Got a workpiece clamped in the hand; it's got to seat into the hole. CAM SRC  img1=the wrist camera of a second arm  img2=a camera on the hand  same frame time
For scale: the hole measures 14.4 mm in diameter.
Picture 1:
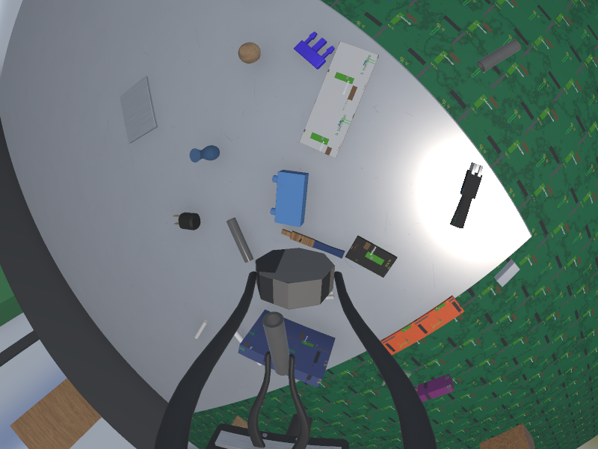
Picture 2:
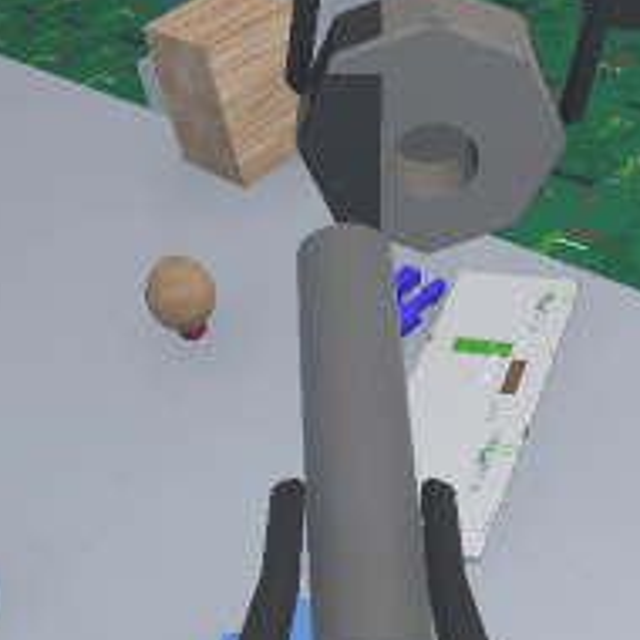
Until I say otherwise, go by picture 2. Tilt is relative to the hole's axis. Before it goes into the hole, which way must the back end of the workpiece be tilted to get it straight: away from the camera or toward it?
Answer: The back end must be tilted 12° toward the camera.
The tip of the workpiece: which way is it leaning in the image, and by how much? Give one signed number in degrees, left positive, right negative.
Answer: 3°
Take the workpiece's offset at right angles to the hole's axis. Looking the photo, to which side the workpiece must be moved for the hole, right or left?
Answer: Right
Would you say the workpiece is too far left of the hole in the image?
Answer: Yes
